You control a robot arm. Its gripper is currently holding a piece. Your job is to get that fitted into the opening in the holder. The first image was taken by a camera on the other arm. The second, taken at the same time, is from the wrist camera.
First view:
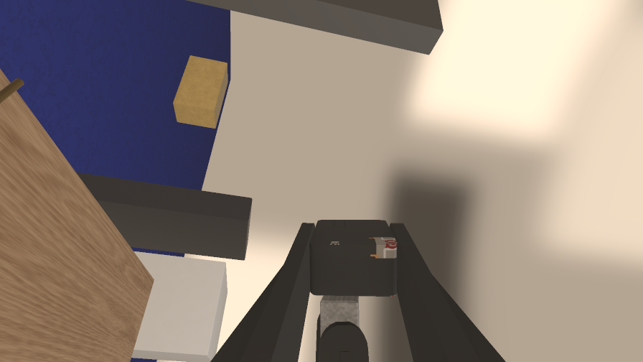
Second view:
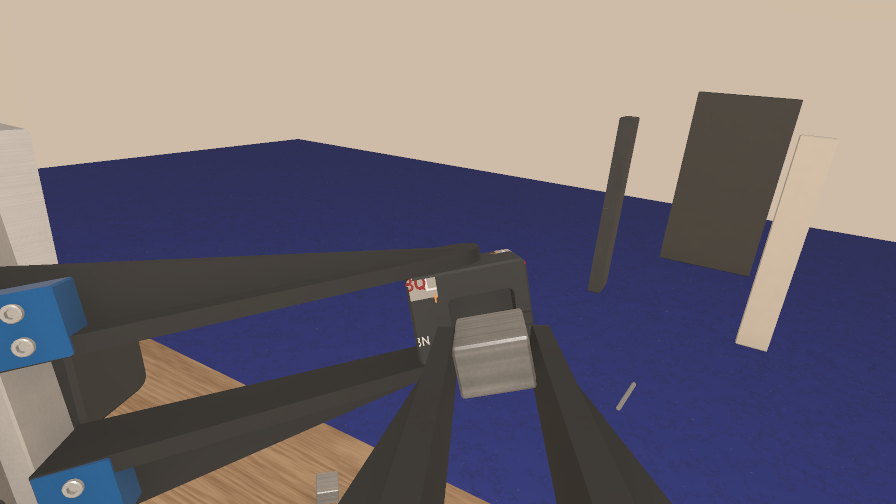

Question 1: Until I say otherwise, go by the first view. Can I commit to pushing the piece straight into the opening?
Not yet. Swing the piece's tail end 11.5° away from the camera, pivoting on its leading end. Turn it 2.3° clockwise, as seen from its tail end. Shift the piece 2 mm right. Then guide it straight in.
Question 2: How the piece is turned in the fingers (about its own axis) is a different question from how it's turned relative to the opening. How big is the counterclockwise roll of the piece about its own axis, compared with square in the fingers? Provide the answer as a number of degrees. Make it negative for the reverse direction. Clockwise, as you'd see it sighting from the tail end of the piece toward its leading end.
9.4
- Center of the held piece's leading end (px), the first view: [340, 295]
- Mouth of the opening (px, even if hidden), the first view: [347, 272]
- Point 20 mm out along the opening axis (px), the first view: [347, 326]
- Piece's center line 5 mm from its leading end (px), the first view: [340, 309]
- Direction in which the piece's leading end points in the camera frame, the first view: [-0.01, -0.99, 0.10]
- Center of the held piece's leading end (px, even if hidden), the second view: [492, 335]
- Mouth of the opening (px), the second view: [484, 317]
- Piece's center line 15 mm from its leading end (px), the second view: [493, 357]
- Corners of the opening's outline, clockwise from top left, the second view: [447, 299], [513, 286], [519, 333], [455, 347]
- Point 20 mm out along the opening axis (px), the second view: [500, 342]
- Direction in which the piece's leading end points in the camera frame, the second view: [0.07, -0.20, 0.98]
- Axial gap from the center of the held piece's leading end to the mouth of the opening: 9 mm
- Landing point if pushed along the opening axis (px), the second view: [486, 325]
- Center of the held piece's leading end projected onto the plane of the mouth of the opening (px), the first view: [340, 272]
